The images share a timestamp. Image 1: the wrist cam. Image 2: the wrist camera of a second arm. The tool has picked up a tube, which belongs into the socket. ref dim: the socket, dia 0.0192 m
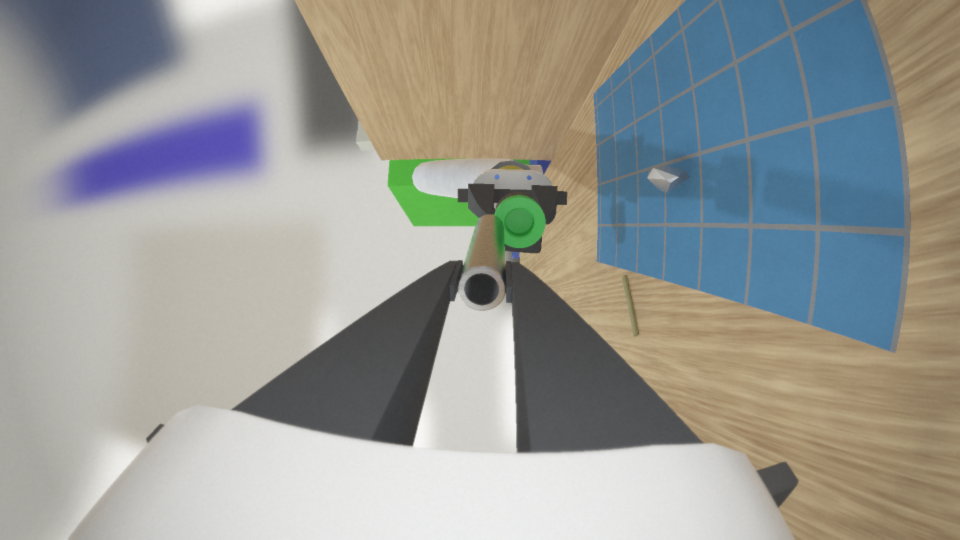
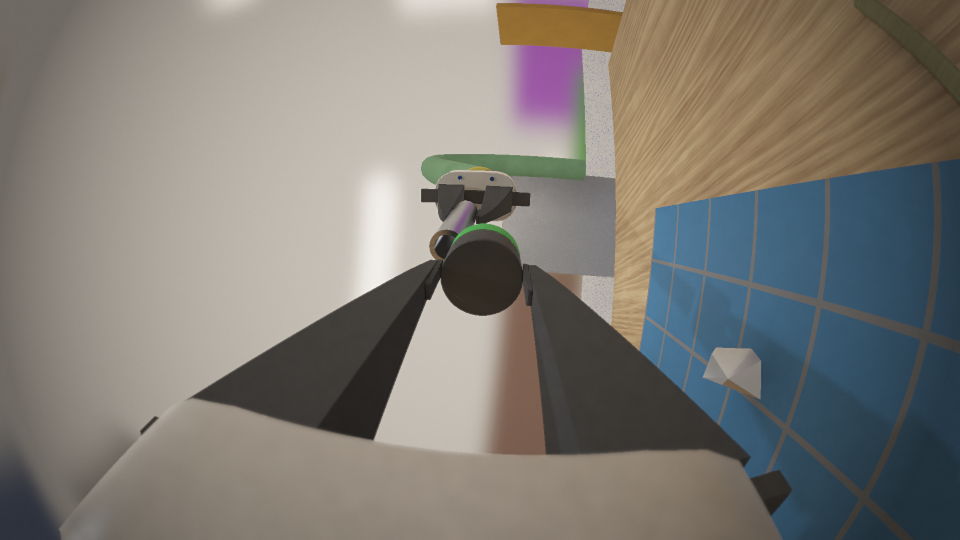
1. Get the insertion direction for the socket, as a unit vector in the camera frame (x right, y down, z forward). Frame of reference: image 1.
[0.06, -0.32, 0.94]
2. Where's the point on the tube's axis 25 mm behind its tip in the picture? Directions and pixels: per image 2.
(453, 235)
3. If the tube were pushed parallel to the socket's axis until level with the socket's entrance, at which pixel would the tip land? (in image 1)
(489, 225)
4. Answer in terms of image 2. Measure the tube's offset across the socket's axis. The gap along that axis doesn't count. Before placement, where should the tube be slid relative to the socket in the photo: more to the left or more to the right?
It should be slid more to the right.
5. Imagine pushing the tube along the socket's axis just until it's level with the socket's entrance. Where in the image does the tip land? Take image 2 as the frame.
(444, 251)
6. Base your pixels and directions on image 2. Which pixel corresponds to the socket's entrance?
(484, 258)
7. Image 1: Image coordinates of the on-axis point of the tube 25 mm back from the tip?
(488, 238)
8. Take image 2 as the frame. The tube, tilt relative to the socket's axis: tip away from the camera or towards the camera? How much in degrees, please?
0°
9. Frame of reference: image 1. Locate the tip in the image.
(489, 228)
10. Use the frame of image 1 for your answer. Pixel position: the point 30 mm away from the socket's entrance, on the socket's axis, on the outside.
(522, 234)
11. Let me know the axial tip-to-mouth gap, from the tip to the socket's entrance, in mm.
7.9
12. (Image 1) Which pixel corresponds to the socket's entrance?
(519, 223)
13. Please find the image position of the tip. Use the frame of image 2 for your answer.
(446, 247)
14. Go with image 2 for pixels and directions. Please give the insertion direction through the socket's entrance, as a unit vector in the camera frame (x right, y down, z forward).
[-0.06, 0.32, -0.95]
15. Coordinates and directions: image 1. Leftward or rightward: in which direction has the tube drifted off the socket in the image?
Leftward
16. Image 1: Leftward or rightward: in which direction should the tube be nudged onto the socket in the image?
Rightward
